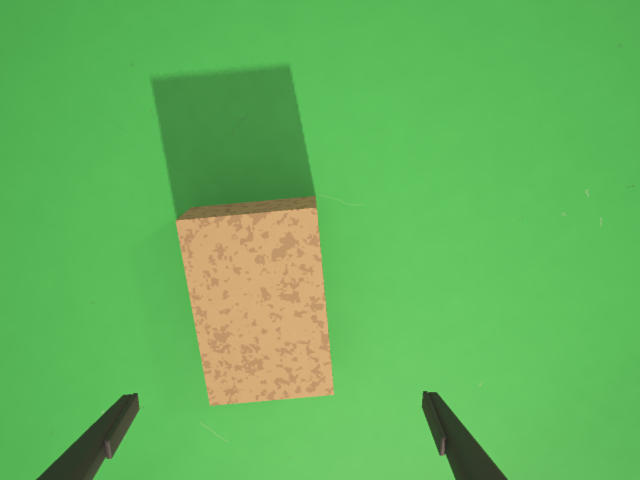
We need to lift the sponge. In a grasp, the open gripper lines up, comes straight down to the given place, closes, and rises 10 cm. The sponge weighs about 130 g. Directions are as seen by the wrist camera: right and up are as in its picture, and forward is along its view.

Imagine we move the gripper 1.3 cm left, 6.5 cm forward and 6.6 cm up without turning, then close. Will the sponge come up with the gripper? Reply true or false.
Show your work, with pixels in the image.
Open fingertips: (166, 214) and (364, 214)
Their height above the table: 0.9 cm
Way in: clear.
The fingers overlap it by 1.8 cm from their tips.
Width at the pads: 6.2 cm
Once gripped, the pads press on it head-on.
Weight: about 130 g
Center of mass: (262, 301), 4.5 cm horizontally from the middle of where it's gripped
The pads can hold that.
Answer: true
